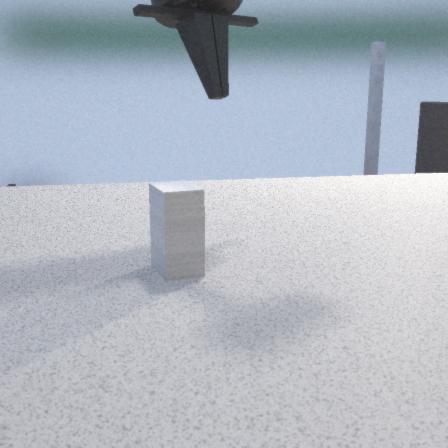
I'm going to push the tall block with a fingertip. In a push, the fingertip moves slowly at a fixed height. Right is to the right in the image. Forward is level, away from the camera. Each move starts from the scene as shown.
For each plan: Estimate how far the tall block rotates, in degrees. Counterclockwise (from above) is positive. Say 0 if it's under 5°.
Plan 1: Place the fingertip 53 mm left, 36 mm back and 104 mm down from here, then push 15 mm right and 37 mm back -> 24
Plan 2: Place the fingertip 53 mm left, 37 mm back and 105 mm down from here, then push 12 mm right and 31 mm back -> 15
